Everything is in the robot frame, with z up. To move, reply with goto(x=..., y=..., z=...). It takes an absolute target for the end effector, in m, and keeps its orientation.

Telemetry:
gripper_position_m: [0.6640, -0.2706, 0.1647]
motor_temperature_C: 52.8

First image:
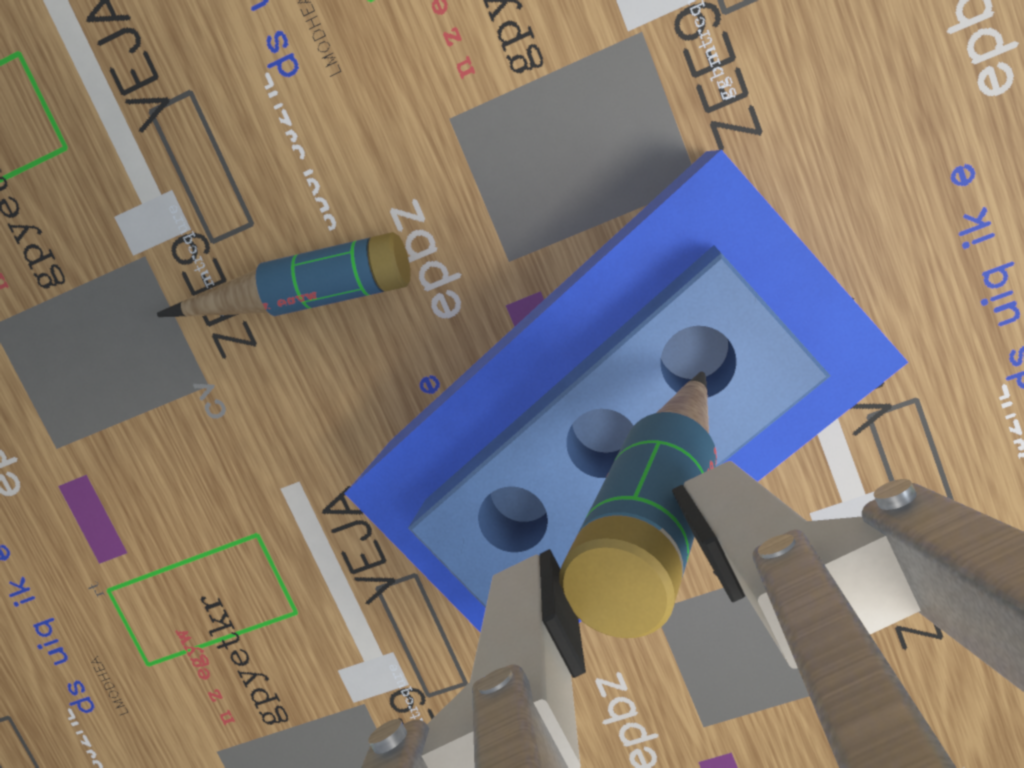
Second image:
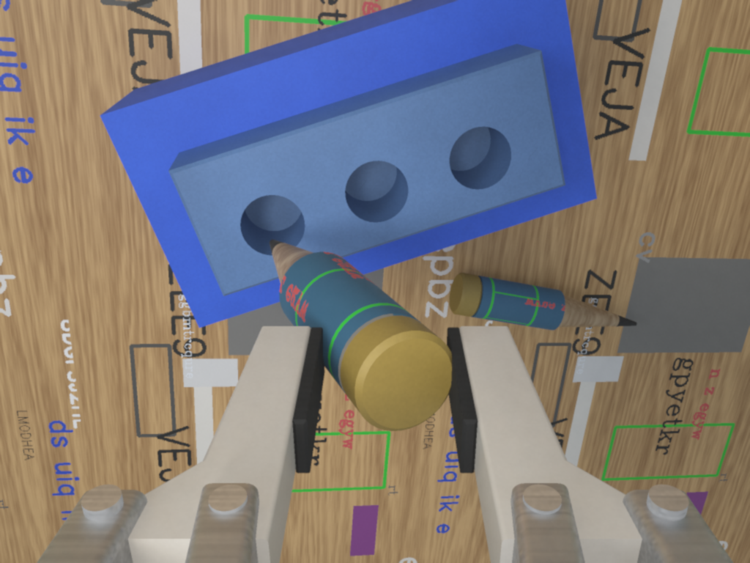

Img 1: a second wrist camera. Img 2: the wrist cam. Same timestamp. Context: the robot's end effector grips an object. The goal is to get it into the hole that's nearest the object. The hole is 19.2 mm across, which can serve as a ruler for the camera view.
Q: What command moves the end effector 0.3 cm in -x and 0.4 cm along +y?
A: goto(x=0.6610, y=-0.2666, z=0.1647)
